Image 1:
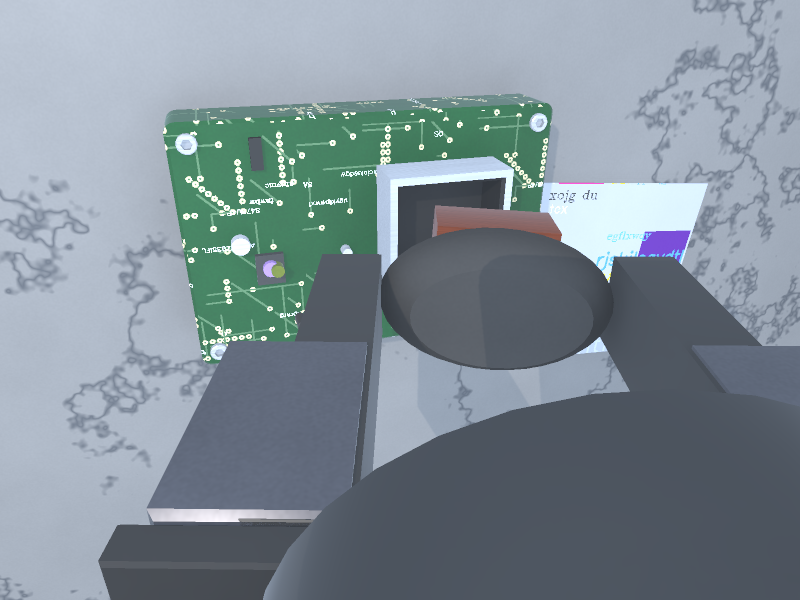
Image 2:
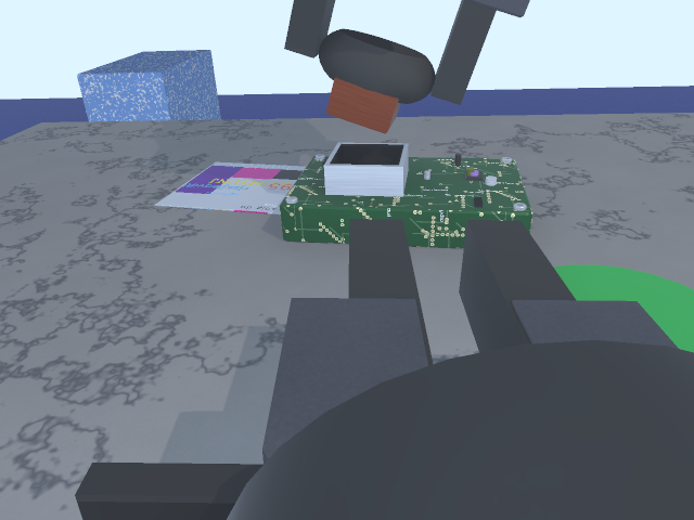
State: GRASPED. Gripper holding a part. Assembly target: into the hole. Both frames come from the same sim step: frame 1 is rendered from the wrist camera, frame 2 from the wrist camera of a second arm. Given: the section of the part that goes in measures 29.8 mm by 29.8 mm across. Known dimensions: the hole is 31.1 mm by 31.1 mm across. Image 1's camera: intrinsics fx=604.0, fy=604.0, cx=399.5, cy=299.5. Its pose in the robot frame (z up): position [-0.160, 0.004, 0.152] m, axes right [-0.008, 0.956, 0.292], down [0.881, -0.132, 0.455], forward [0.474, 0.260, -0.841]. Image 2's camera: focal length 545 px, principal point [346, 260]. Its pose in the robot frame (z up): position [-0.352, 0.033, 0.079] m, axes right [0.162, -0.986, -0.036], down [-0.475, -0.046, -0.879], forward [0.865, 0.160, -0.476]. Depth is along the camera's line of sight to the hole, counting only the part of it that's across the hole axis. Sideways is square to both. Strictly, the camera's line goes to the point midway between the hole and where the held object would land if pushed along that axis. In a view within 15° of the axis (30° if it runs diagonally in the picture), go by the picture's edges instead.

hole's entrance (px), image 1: [450, 235]
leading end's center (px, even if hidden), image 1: [484, 259]
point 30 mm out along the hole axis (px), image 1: [493, 278]
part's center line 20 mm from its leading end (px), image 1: [493, 291]
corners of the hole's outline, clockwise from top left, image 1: [401, 189], [502, 180], [494, 276], [400, 288]
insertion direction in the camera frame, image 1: [-0.29, -0.46, 0.84]
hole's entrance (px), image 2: [368, 153]
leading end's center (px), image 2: [362, 116]
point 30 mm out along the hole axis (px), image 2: [367, 91]
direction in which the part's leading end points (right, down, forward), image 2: [-0.26, 0.82, 0.52]
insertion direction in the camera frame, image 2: [0.04, 0.88, 0.48]
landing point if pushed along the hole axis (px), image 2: [363, 153]
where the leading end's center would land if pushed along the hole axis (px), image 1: [458, 234]
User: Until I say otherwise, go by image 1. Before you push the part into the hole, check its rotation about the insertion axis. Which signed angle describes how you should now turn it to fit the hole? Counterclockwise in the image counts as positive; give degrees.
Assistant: +3°
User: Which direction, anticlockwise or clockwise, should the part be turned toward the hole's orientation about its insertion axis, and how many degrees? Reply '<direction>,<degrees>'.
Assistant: anticlockwise,3
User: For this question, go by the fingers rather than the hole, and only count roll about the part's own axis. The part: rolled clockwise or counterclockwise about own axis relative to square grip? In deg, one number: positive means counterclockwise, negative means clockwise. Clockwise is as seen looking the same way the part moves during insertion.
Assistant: -3
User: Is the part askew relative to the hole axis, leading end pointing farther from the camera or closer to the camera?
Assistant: farther
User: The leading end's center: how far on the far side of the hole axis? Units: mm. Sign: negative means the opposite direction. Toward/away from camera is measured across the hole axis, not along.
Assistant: 2
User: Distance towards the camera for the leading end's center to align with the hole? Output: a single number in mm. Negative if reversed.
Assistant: 2
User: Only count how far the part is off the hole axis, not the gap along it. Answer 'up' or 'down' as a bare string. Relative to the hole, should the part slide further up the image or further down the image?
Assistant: down
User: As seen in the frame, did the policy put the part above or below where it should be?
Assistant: Above
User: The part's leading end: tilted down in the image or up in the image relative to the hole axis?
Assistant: up
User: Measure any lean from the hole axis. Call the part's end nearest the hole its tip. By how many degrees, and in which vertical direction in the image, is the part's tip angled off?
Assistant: 12° up
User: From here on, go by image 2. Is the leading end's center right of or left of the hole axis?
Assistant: left
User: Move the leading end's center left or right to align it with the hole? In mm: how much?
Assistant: 3 mm right
